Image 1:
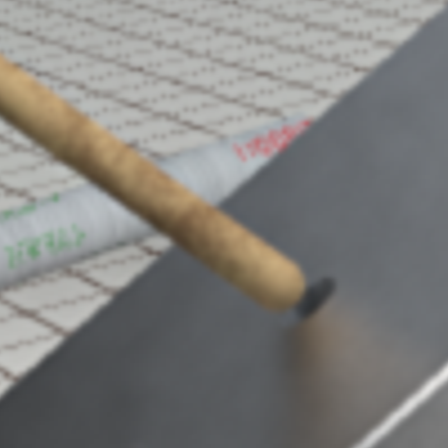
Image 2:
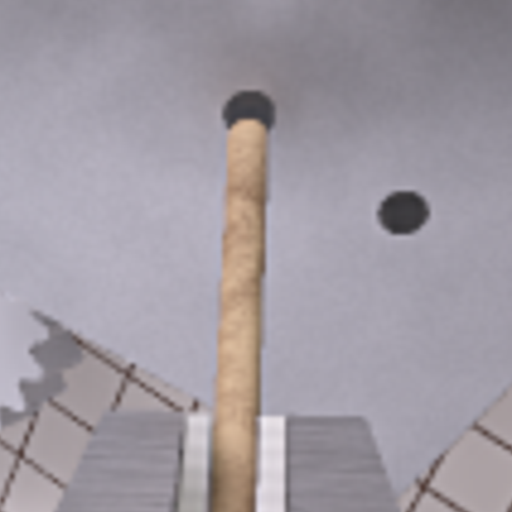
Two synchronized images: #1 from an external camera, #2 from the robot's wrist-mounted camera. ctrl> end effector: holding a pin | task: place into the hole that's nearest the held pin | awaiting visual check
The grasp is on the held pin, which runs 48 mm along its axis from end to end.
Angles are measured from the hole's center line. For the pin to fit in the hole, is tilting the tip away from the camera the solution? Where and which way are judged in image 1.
Yes

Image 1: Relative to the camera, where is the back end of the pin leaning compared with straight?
Away from the camera

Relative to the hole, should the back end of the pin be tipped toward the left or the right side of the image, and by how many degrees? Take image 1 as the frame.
Toward the right side, 13.7 degrees

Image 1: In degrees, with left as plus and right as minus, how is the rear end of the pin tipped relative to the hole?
+13.7°
